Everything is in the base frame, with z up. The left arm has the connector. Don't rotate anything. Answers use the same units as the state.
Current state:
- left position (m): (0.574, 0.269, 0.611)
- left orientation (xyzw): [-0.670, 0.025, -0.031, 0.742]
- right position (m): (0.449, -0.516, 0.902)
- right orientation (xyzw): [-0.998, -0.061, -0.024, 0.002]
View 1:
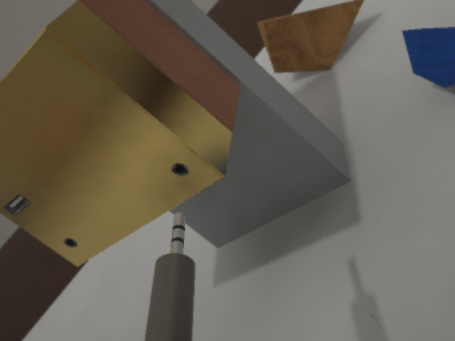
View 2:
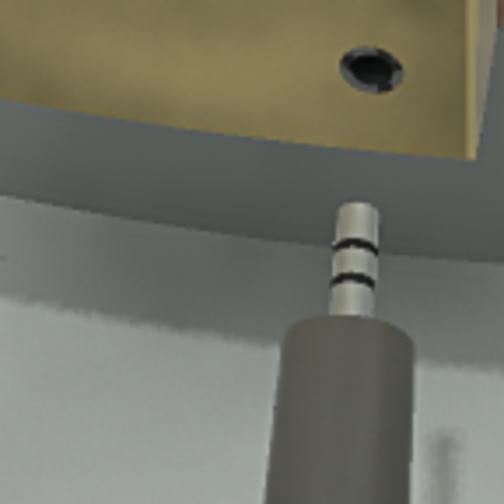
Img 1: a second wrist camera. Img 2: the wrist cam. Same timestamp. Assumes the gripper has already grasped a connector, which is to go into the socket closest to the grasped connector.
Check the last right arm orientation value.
[-0.998, -0.061, -0.024, 0.002]
